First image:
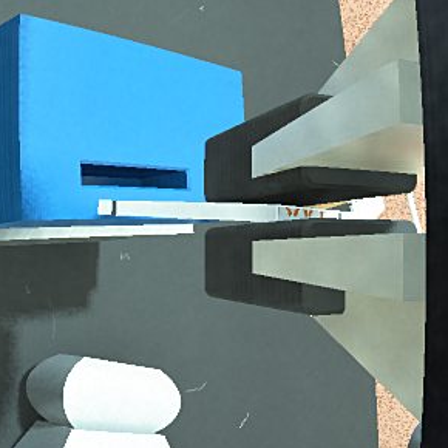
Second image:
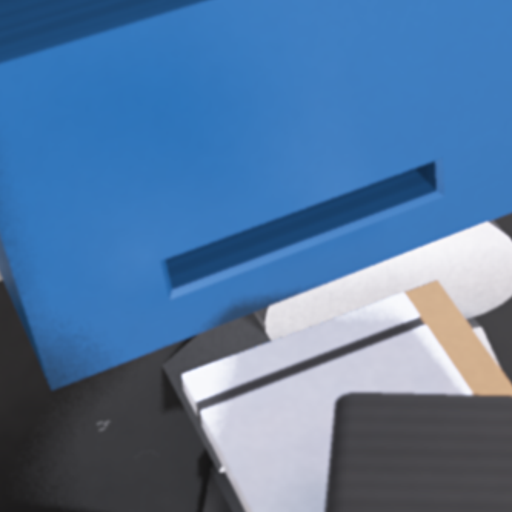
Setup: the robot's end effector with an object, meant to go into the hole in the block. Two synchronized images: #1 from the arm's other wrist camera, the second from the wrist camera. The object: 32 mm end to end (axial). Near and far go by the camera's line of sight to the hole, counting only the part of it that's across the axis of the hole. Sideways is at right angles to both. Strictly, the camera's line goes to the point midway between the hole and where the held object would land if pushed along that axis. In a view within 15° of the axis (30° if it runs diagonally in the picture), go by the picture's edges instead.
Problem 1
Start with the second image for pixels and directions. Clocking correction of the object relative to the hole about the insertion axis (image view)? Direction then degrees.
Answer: CCW 2 deg

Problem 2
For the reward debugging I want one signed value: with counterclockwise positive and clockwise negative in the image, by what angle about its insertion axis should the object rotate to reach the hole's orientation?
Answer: 2°

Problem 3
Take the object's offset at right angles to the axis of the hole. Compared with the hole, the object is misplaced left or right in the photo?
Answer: Left

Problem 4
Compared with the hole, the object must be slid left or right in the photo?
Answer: Right

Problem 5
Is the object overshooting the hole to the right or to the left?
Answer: left

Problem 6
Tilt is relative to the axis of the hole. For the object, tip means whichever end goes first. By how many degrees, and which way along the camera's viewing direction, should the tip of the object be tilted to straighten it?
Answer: 6° away from the camera

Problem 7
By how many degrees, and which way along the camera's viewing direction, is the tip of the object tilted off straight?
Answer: 6° toward the camera

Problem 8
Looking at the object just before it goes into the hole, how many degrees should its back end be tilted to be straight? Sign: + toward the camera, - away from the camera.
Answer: +6°

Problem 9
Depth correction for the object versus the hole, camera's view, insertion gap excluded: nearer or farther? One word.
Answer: nearer

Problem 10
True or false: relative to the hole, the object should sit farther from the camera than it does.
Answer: False
